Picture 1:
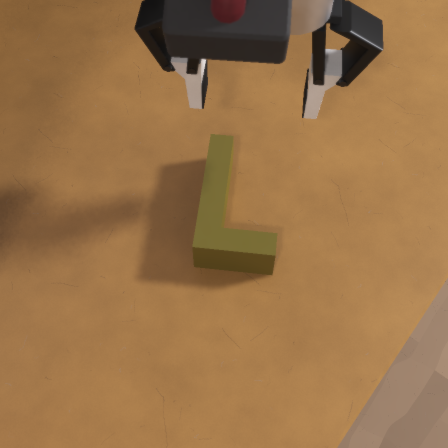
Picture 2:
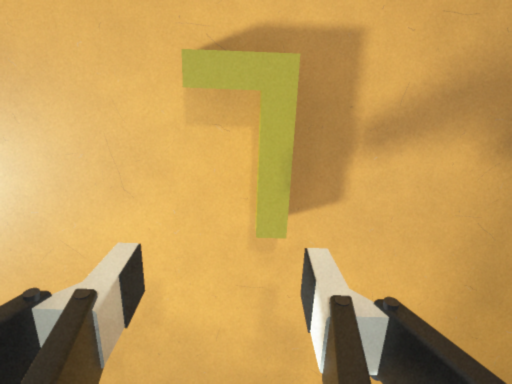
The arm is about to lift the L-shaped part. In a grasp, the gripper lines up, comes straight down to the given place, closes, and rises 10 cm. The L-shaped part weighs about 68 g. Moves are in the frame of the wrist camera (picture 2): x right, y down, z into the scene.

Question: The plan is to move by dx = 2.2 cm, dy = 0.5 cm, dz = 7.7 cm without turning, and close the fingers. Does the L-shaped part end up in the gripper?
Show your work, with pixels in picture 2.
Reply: Open fingertips: (217, 249) and (321, 252)
Their height above the table: 1.7 cm
Way in: clear.
Between the pads: nothing. They close 0.5 cm to the side of it.
Answer: No.

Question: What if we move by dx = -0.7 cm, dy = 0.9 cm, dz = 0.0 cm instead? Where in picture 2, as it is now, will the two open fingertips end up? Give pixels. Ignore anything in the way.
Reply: (126, 288) and (285, 292)

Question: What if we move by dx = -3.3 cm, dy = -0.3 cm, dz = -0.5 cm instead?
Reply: (56, 262) and (221, 267)
